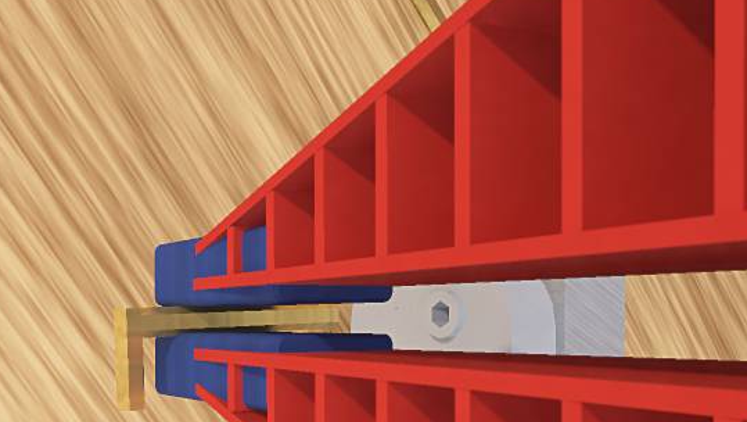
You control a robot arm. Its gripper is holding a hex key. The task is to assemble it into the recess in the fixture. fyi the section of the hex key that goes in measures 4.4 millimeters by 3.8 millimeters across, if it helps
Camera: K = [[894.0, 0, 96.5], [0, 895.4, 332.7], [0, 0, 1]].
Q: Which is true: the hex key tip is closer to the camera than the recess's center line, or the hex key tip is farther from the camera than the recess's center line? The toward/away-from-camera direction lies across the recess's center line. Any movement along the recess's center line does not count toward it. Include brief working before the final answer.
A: Leading end at [332, 314], recess at [440, 314]
Gap along the axis ≈ 24.1 mm
Pushed straight in, it lands at [450, 314]
Its miss has a component of 10.3 px closer to the camera
Scale that way ≈ 4.37 px/mm
Offset = 10.3 / 4.37 = 2.4 mm
So: Closer

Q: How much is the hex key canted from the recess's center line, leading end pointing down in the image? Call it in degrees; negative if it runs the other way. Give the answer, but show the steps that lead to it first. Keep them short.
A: Leading end at [332, 314]
30 mm back along its center line: [161, 321]
If it were straight, that would be at [161, 315]
The difference has a component of 6.4 px down in the image
At about 6.9 px/mm, that's 6.4 / 6.9 = 0.9 mm
Its tail end leans asin(0.9 / 30) = 2° that way, so its leading end points up in the image
So: -2

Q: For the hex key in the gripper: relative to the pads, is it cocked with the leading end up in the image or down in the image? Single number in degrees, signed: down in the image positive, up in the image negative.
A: -2

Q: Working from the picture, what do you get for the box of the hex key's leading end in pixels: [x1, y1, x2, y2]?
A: [324, 301, 340, 327]

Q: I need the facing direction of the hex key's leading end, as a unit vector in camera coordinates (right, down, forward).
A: [0.93, -0.04, 0.37]

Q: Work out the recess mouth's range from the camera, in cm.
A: 16.3 cm

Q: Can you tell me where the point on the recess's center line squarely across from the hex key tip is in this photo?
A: [323, 315]

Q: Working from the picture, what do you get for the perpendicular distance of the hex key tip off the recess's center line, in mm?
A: 2.4
